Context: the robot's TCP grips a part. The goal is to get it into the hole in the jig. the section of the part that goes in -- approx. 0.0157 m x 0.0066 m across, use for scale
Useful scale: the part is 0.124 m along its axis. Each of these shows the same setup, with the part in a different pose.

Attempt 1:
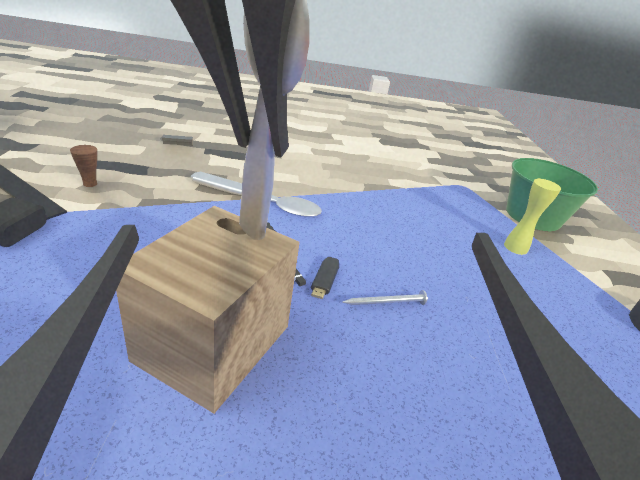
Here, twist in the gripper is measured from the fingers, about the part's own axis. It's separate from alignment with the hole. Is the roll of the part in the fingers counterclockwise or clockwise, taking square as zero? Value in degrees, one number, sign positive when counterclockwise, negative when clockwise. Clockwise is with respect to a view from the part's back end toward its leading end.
-15

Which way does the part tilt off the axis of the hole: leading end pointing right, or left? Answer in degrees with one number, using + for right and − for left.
-1

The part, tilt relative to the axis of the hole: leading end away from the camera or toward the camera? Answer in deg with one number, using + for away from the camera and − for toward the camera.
19

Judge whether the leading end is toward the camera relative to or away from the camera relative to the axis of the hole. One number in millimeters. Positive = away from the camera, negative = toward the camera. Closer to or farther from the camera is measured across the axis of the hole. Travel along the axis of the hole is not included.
-11.2

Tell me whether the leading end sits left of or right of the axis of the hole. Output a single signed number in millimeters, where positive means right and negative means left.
9.5
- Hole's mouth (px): (233, 226)
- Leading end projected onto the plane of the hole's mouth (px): (251, 239)
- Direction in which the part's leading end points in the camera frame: [-0.20, 0.59, 0.79]

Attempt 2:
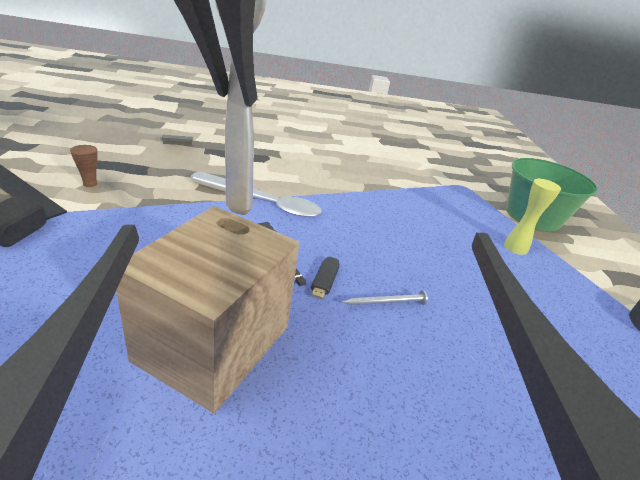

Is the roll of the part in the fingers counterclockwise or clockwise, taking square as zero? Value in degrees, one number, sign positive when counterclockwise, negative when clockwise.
-1

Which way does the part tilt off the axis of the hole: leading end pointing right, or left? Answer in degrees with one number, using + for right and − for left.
2

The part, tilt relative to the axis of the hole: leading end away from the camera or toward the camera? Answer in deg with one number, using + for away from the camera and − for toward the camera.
-8

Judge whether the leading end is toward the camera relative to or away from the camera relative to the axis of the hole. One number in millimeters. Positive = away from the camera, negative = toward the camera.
4.2

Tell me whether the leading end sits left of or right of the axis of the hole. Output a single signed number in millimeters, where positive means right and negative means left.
2.9
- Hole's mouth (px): (233, 226)
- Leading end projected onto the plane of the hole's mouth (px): (238, 222)
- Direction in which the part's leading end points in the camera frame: [-0.09, 0.89, 0.46]

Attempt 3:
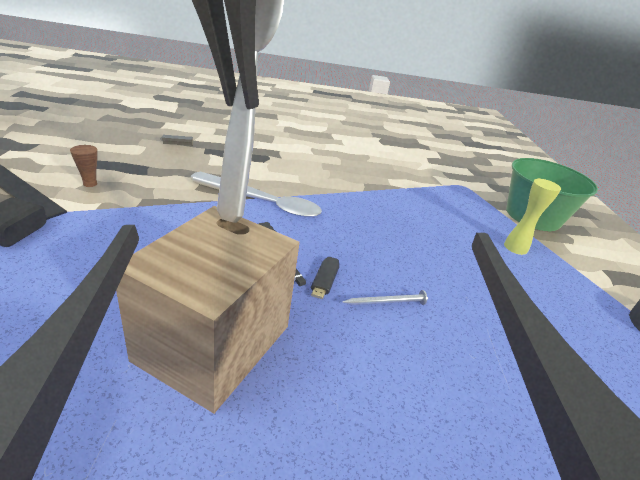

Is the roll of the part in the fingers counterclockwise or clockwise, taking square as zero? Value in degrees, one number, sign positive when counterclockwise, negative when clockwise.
12

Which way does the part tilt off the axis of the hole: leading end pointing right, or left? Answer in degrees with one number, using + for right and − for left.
-6

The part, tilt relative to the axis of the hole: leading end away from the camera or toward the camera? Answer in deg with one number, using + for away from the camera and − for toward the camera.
-20

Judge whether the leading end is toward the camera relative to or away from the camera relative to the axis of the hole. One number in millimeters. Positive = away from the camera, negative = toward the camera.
1.7

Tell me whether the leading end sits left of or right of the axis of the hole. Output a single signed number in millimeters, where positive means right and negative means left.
-2.2
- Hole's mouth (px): (233, 226)
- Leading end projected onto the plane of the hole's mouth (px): (228, 224)
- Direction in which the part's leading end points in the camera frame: [-0.18, 0.96, 0.23]

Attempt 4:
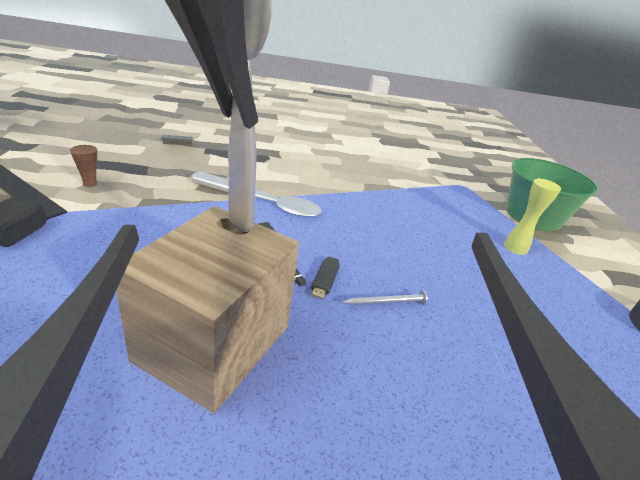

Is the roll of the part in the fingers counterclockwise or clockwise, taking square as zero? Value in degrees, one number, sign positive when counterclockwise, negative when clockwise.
6

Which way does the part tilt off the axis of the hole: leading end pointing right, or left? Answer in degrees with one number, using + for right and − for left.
1

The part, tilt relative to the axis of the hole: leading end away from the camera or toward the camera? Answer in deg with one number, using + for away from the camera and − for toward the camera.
-1

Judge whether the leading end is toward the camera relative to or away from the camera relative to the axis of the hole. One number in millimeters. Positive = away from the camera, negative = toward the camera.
-1.9

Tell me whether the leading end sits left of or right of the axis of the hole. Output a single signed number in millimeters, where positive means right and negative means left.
4.3
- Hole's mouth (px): (233, 226)
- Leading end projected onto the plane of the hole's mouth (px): (241, 228)
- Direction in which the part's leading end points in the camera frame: [-0.11, 0.83, 0.55]

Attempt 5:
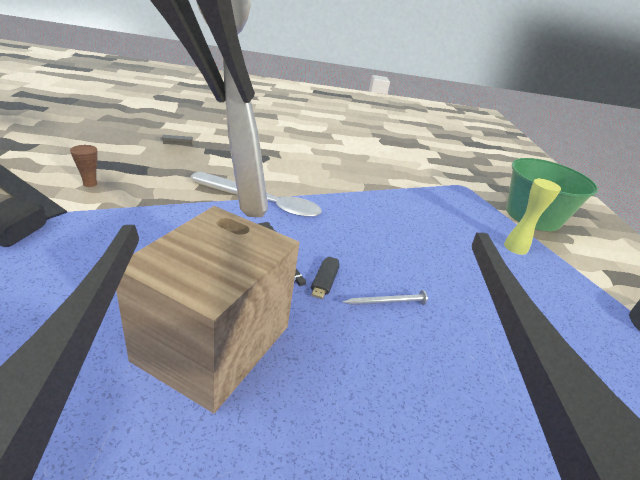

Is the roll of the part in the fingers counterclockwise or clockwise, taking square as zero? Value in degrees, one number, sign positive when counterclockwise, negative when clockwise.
7

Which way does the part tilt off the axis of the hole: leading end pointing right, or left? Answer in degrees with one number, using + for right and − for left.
11

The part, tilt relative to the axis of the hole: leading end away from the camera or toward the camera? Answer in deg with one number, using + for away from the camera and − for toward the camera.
-9

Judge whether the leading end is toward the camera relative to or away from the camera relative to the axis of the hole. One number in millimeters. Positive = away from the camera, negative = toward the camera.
-1.4

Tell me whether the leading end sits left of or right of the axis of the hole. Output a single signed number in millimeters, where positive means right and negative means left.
11.0
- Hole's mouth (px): (233, 226)
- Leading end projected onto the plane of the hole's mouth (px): (254, 228)
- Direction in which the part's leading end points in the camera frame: [0.06, 0.89, 0.45]

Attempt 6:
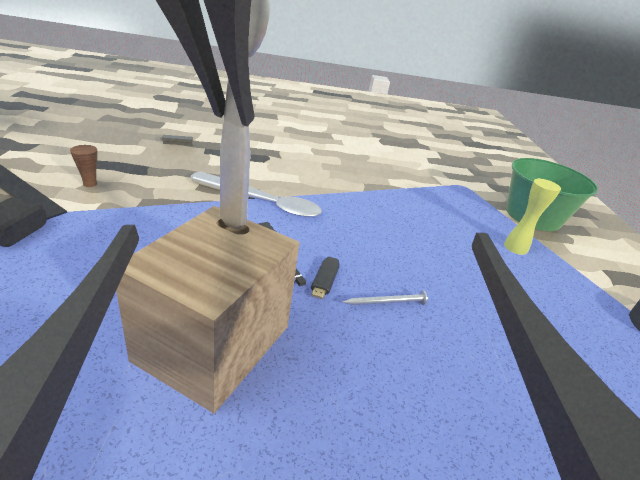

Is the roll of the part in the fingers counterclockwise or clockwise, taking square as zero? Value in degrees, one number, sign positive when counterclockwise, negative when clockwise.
0

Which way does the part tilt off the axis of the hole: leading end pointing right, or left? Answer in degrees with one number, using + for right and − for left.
0

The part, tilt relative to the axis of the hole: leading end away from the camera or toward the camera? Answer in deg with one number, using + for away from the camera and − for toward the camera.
0

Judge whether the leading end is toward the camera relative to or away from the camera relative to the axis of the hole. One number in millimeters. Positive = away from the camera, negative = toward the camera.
0.0

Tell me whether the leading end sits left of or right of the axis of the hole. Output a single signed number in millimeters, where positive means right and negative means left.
0.0
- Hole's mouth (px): (233, 226)
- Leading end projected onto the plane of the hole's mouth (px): (233, 226)
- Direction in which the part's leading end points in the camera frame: [-0.14, 0.81, 0.56]

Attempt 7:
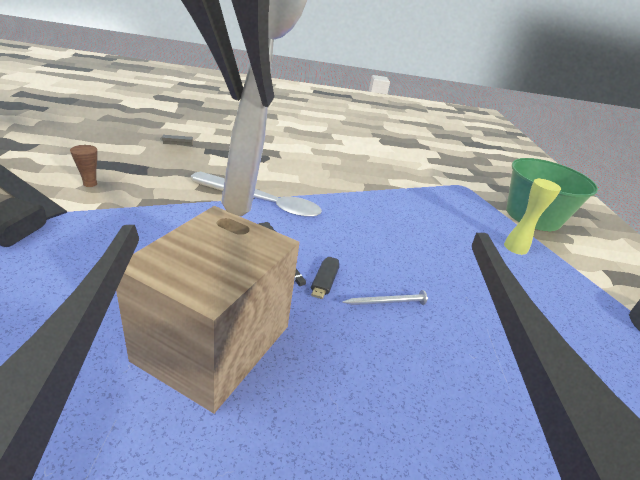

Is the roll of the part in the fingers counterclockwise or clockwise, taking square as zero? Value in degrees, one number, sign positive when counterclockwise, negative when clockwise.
9

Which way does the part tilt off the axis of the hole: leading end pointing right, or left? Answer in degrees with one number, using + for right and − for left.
-7

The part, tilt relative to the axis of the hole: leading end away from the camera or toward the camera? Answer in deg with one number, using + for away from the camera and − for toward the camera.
-2

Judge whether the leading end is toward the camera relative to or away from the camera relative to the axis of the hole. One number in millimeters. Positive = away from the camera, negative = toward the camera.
-2.2

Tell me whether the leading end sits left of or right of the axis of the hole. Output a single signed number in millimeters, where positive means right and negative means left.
0.7
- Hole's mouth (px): (233, 226)
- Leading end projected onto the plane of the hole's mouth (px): (234, 228)
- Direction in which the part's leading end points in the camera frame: [-0.25, 0.82, 0.51]

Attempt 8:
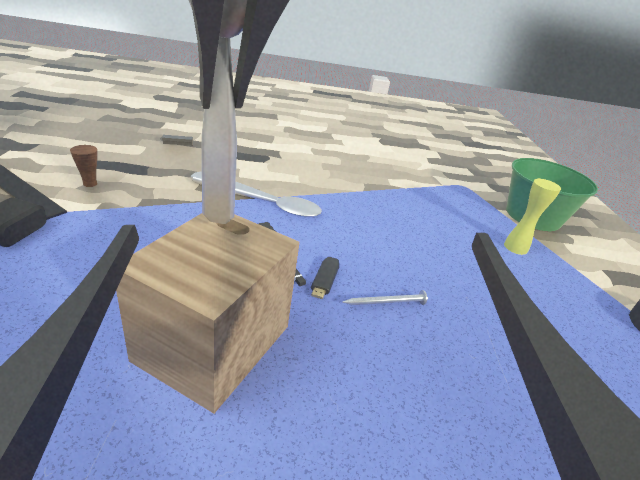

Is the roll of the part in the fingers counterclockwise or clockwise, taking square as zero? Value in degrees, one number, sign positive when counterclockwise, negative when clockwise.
-31

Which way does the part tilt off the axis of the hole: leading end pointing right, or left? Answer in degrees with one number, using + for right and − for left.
0

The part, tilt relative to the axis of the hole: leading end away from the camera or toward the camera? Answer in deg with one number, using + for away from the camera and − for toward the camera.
0

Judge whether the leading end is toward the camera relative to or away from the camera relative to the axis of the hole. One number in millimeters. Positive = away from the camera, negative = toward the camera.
-9.1

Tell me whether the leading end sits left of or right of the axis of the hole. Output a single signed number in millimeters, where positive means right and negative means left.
-7.4
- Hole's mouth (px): (233, 226)
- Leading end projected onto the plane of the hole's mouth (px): (218, 235)
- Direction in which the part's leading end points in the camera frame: [-0.15, 0.82, 0.56]
